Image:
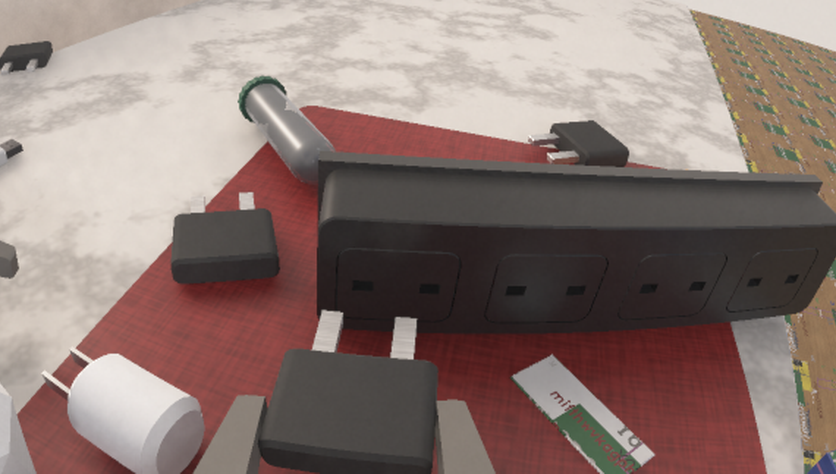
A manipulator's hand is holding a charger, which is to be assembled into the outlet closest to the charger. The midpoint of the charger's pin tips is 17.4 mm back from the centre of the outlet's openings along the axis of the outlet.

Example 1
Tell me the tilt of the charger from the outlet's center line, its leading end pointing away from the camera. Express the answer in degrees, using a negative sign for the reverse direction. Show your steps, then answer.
Leading end at (369, 318)
50 mm back along its center line: (343, 463)
If it were straight, that would be at (365, 462)
The difference has a component of 1.8 px away from the camera
At about 1.95 px/mm, that's 1.8 / 1.95 = 0.9 mm
Its rear end leans asin(0.9 / 50) = 1° that way, so its leading end points toward the camera
=> -1
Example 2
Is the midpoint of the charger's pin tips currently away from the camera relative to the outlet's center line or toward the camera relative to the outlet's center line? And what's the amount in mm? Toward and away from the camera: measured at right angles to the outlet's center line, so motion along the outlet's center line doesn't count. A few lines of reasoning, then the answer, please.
Leading end at (369, 318), outlet at (396, 287)
Gap along the axis ≈ 17.4 mm
Pushed straight in, it lands at (370, 279)
Its miss has a component of 7.9 px toward the camera
Scale that way ≈ 2.24 px/mm
Offset = 7.9 / 2.24 = 3.5 mm
=> 3.5 mm toward
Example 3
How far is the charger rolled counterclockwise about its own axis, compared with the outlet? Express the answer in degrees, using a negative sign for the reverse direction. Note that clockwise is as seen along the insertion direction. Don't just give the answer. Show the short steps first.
Across its leading end, its midline runs from (323, 313) to (416, 321)
Matched to the outlet, that would run from (322, 311) to (416, 323)
So it's rolled about 3° counterclockwise
=> +3
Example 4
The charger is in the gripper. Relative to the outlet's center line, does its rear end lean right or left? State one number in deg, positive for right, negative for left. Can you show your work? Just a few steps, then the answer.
Leading end at (369, 318)
50 mm back along its center line: (343, 463)
If it were straight, that would be at (365, 462)
The difference has a component of 22.1 px left
At about 4.2 px/mm, that's 22.1 / 4.2 = 5.3 mm
Its rear end leans asin(5.3 / 50) = 6° that way, so its leading end points right
=> -6
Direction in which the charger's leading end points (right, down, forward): [0.13, -0.46, 0.88]
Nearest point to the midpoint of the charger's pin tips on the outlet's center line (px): (397, 326)
